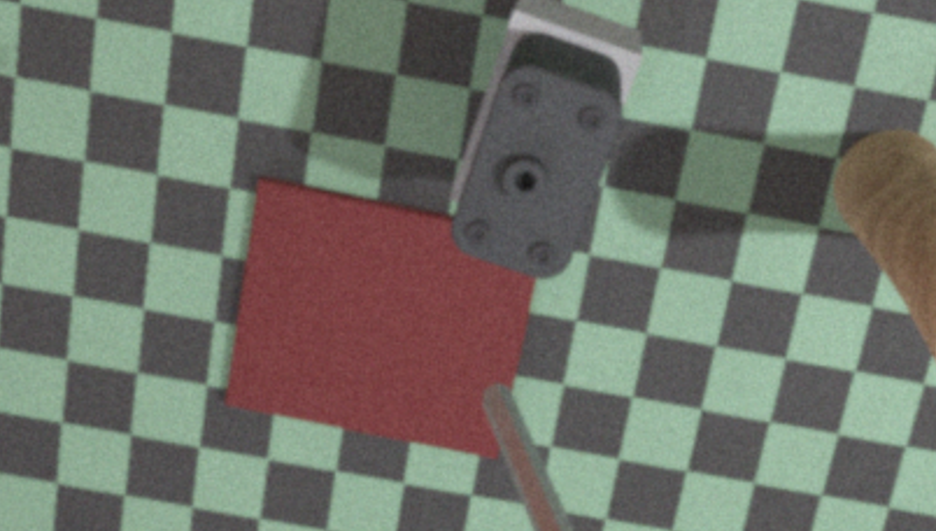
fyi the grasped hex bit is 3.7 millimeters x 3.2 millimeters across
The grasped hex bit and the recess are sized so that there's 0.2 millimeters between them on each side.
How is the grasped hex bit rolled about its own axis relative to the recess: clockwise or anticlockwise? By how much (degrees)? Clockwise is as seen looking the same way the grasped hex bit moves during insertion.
Unclear from this view: somewhere between 7° anticlockwise and 35° anticlockwise. A closer look or another angle would help.
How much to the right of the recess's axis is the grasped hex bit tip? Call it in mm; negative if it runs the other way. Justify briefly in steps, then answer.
Tip at [495, 395], recess at [524, 181]
Gap along the axis ≈ 86.8 mm
Pushed straight in, it lands at [536, 182]
Its miss has a component of 12.1 px to the right
Scale that way ≈ 5.45 px/mm
Offset = 12.1 / 5.45 = 2.2 mm
Answer: 2.2
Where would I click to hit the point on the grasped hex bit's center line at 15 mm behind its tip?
[523, 459]
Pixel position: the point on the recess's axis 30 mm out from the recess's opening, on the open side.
[512, 235]
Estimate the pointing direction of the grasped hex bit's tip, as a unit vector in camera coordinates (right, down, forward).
[-0.26, -0.29, 0.92]
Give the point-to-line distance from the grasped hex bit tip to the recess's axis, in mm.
2.2
